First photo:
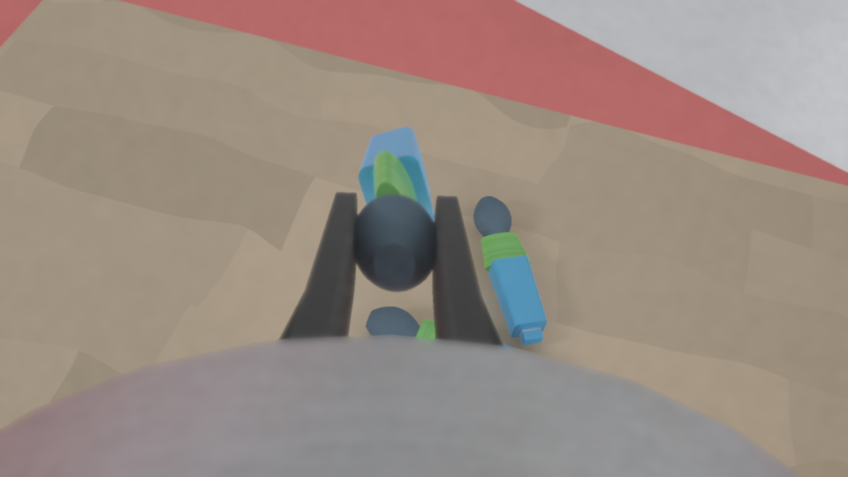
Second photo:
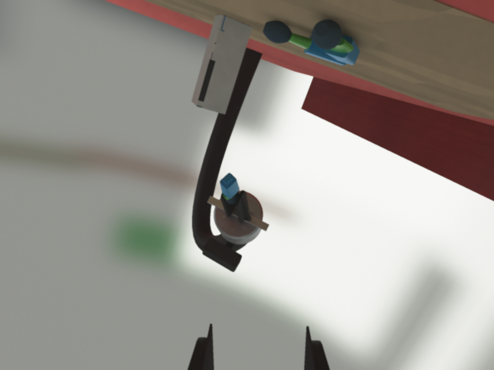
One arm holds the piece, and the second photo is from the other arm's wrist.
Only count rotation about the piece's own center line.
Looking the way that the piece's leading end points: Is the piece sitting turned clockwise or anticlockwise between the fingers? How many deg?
18 degrees anticlockwise
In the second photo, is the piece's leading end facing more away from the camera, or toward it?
Toward
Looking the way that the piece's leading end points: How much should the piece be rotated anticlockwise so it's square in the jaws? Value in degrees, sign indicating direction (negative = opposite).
-18
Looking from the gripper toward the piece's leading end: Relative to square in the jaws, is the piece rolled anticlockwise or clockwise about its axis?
Anticlockwise
